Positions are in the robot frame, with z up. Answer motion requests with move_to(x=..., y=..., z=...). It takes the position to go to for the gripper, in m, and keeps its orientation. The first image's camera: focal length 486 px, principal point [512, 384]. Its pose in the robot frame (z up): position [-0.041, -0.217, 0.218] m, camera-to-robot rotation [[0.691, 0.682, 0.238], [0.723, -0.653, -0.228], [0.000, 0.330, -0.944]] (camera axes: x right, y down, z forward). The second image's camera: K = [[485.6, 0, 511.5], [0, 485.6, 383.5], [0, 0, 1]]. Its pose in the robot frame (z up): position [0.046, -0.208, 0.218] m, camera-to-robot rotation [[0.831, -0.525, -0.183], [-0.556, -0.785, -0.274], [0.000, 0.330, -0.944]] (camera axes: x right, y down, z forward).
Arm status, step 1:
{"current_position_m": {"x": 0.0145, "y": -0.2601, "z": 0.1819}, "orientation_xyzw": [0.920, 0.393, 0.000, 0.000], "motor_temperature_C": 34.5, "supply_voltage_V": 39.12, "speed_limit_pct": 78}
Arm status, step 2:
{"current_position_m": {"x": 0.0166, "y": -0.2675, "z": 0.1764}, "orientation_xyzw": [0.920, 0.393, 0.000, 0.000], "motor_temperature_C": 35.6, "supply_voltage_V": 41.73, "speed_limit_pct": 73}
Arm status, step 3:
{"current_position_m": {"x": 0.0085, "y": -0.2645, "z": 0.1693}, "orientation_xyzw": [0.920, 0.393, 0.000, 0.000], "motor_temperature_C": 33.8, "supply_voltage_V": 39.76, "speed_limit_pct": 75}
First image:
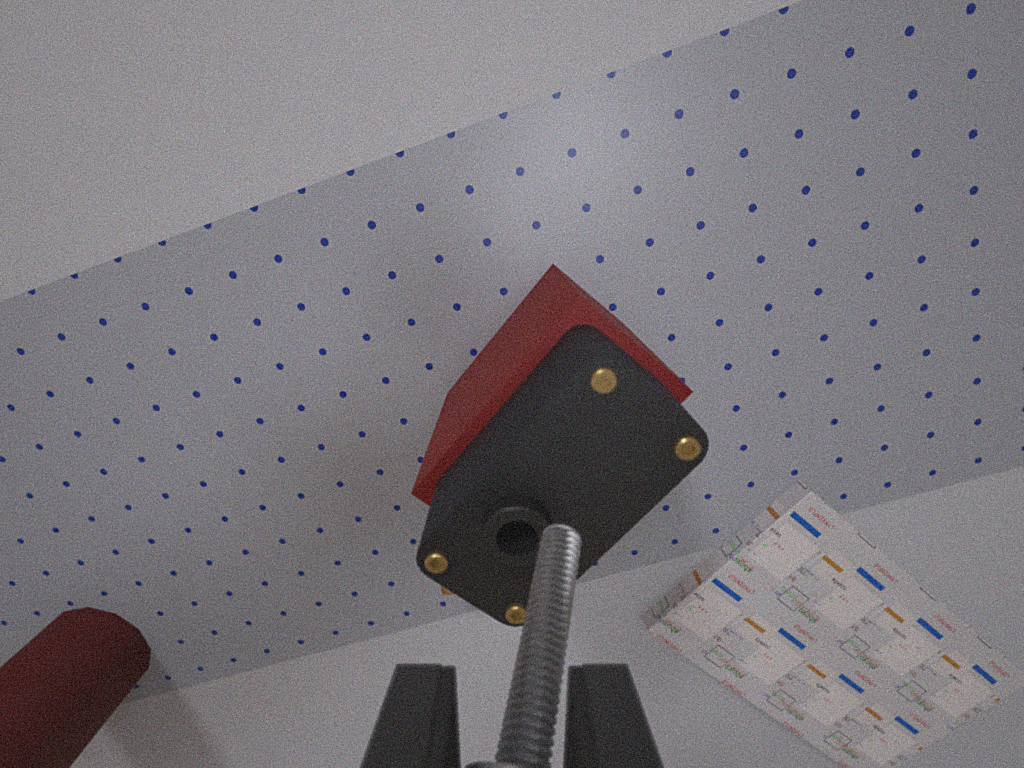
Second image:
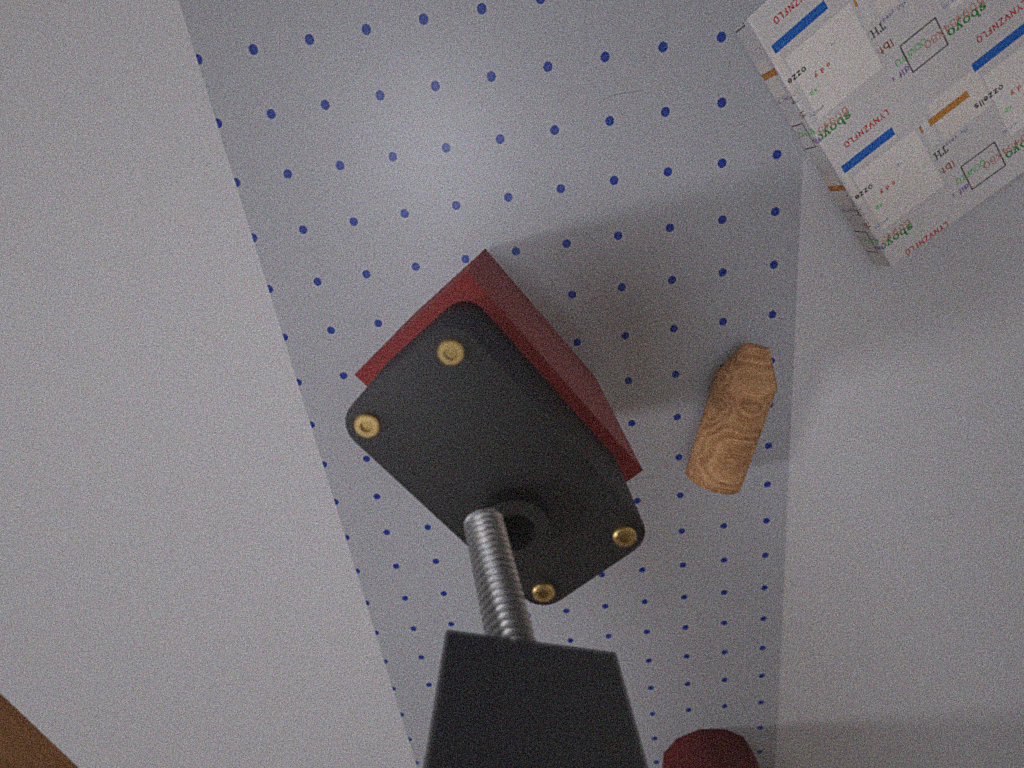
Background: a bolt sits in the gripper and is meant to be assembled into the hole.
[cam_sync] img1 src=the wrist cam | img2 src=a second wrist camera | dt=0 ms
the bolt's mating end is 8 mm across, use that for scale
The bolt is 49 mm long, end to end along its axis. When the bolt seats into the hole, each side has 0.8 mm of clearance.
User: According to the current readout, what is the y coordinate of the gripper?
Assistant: -0.2645
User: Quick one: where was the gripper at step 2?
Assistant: {"x": 0.0166, "y": -0.2675, "z": 0.1764}
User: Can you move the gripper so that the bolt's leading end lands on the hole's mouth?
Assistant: move_to(x=0.0082, y=-0.2765, z=0.1593)
